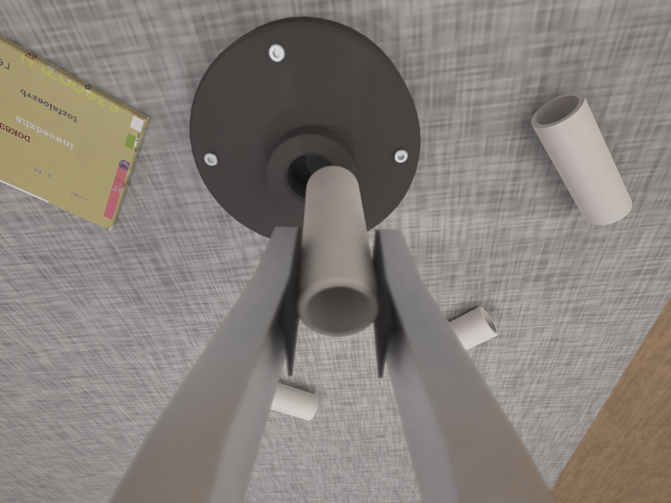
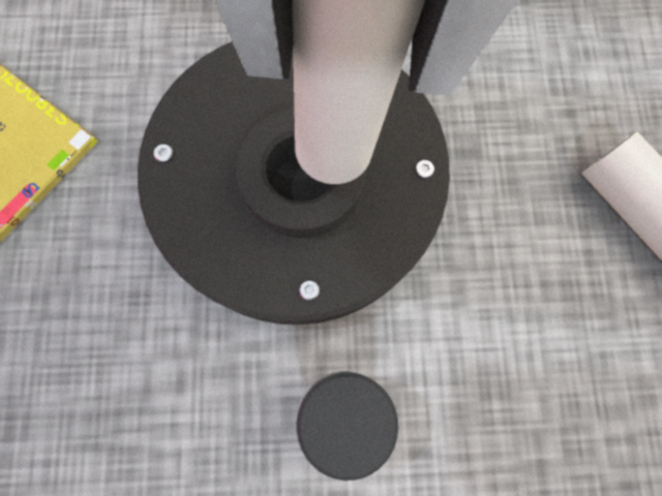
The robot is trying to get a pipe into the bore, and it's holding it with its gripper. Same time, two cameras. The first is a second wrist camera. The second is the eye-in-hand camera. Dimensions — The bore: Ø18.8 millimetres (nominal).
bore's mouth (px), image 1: (311, 179)
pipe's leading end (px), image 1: (332, 190)
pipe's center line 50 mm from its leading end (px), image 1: (337, 284)
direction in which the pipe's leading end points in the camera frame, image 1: [-0.03, -0.59, 0.81]
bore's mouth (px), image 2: (301, 166)
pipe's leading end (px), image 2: (333, 148)
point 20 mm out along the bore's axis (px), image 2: (297, 130)
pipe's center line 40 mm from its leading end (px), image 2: (351, 32)
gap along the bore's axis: 10.7 mm
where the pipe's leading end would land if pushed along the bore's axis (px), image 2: (332, 165)
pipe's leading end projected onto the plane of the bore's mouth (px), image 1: (333, 177)

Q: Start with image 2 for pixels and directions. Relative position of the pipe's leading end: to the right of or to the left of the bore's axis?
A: right

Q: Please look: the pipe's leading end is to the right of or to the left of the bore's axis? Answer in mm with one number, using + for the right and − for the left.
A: 8.3

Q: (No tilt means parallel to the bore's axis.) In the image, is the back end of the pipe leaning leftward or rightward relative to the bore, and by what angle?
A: Rightward, 3°

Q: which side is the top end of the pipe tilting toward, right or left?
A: right

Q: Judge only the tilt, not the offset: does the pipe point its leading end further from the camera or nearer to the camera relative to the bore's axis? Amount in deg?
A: nearer, 1 degree
